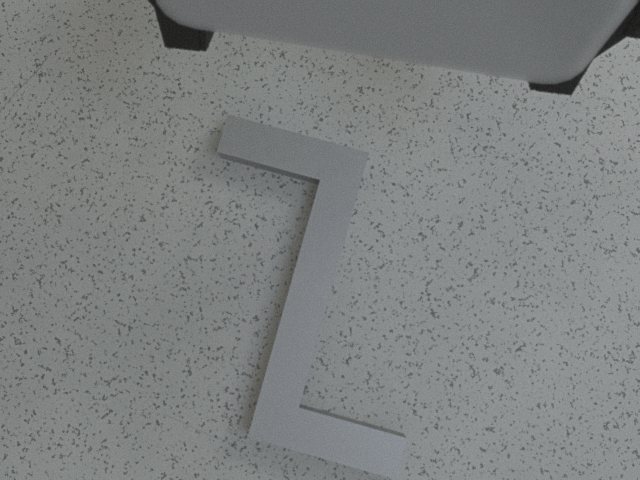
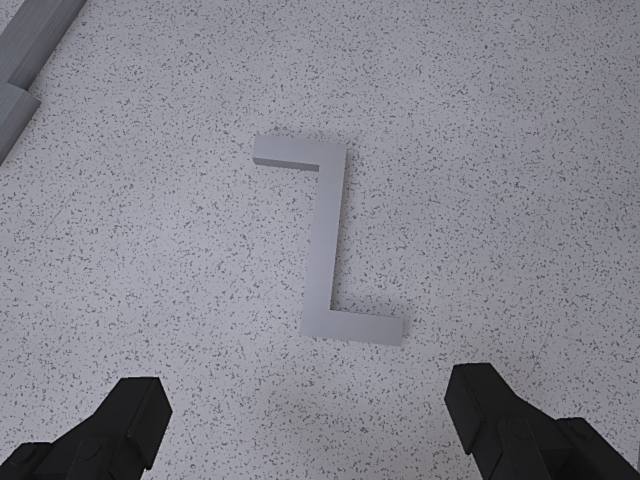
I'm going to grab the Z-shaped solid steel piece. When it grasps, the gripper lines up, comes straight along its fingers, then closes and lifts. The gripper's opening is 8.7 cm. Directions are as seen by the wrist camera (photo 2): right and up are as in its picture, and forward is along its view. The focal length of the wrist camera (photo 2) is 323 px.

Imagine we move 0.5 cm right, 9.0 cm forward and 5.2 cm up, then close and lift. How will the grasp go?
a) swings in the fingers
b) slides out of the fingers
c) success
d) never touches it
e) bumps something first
c

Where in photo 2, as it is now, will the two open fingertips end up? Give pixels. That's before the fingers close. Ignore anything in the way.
(247, 231) and (395, 227)

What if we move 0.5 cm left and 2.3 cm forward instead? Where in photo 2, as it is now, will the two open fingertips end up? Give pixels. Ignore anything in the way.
(182, 364) and (410, 355)

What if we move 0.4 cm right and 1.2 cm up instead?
(179, 354) and (459, 343)

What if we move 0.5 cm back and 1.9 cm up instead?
(159, 335) and (453, 324)

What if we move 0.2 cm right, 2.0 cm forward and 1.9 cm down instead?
(197, 421) and (432, 410)

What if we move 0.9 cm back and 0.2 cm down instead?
(152, 416) and (459, 402)

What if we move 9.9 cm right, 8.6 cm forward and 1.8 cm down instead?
(410, 353) and (559, 347)

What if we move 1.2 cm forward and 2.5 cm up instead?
(183, 304) and (434, 295)
